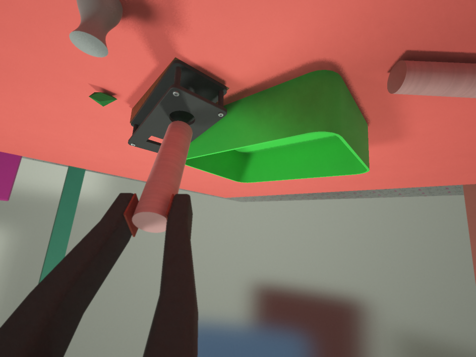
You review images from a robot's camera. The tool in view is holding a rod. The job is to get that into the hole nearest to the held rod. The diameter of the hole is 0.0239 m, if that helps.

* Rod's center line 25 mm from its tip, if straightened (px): [178, 156]
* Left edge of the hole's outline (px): [169, 116]
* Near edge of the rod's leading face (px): [181, 121]
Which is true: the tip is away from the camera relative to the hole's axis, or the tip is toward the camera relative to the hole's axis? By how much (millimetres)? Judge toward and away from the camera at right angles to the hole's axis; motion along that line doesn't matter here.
0.2 mm toward
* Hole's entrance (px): [182, 118]
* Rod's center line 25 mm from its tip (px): [174, 148]
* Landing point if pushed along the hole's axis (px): [181, 118]
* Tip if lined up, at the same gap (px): [181, 131]
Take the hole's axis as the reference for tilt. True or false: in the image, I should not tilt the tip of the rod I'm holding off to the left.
False
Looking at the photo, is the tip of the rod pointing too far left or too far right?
It's pointing too far right.
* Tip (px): [180, 131]
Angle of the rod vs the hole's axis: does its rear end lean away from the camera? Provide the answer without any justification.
No
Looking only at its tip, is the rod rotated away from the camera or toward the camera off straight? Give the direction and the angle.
Away from the camera, 23.9°
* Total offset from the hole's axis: 1.0 mm
